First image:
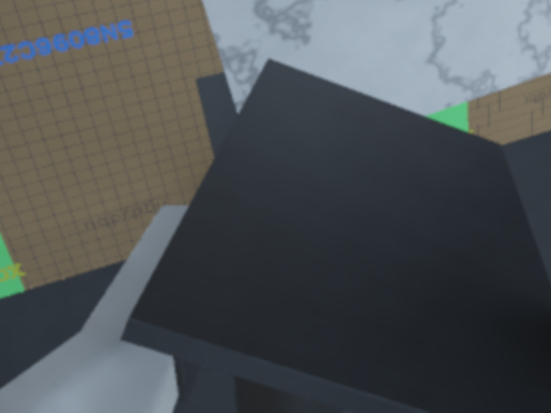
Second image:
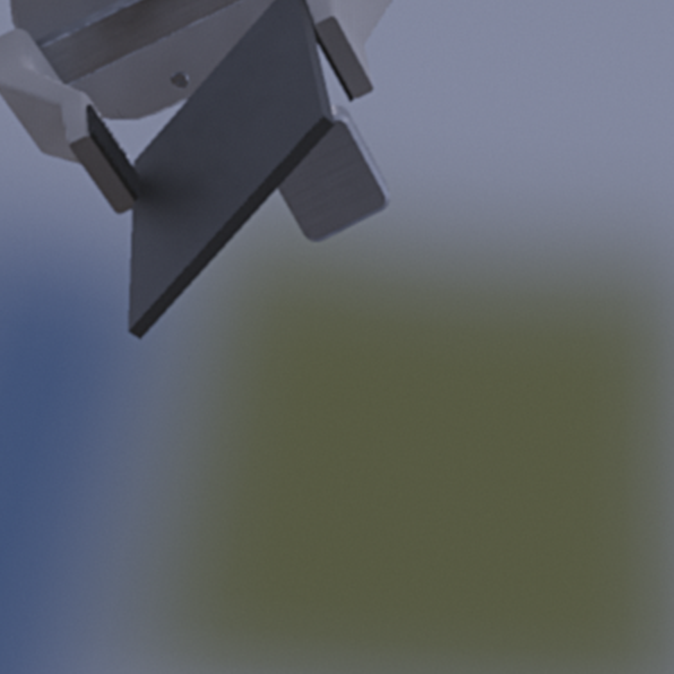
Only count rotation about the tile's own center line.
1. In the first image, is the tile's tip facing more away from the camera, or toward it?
Away

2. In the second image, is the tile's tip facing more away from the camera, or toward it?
Toward

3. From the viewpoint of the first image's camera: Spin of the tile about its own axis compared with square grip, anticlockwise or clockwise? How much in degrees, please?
Clockwise, 23°
